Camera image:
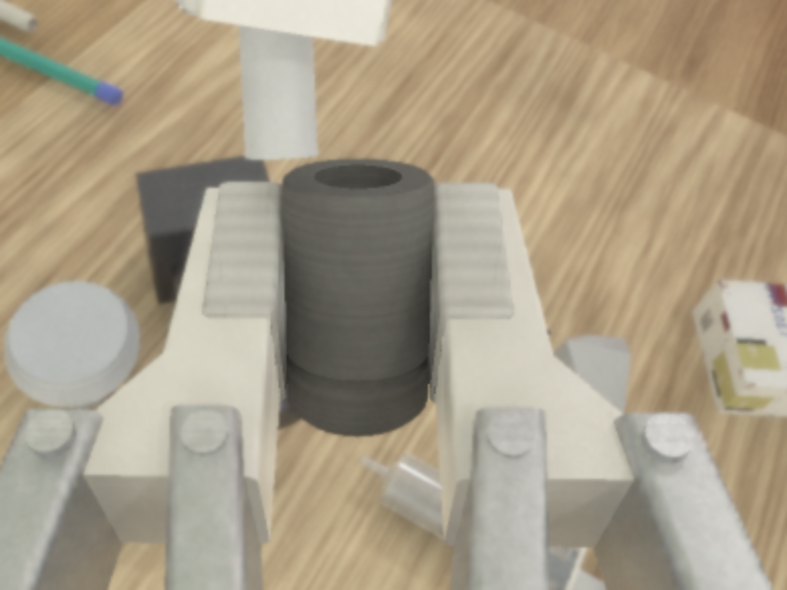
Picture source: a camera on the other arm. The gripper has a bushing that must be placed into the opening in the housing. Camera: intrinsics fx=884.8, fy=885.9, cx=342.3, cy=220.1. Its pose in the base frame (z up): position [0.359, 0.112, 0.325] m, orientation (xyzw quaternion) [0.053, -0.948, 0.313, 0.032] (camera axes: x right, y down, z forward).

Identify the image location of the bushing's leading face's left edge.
x=245, y=157
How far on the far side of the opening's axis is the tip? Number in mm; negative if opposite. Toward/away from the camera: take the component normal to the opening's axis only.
-2
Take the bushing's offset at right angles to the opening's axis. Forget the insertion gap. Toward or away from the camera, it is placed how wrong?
Too much toward the camera
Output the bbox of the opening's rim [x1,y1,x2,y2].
[313, 165, 402, 188]
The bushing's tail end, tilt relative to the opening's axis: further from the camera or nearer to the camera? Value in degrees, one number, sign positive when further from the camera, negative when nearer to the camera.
10
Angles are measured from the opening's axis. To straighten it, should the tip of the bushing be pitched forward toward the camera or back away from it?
The tip should be pitched back away from the camera.
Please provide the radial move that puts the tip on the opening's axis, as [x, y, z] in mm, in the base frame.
[-8.7, -2.9, -0.7]
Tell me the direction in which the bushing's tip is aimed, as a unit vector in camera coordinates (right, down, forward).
[0.04, 0.99, 0.14]
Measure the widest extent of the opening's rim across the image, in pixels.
88 px
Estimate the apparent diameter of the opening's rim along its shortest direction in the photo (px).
24 px
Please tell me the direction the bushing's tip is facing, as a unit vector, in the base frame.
[-0.16, 0.70, -0.69]
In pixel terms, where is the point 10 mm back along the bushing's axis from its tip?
x=277, y=68
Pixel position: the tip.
x=281, y=156
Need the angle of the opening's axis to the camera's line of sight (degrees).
75°
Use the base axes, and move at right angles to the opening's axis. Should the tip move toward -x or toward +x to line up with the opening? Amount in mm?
-x, 9 mm
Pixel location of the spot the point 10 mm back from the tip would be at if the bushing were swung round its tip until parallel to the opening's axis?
x=279, y=69
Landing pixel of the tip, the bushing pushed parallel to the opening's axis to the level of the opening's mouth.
x=282, y=182
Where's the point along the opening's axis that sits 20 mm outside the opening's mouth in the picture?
x=358, y=3
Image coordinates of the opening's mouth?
x=358, y=176
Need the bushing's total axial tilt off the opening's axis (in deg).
10°
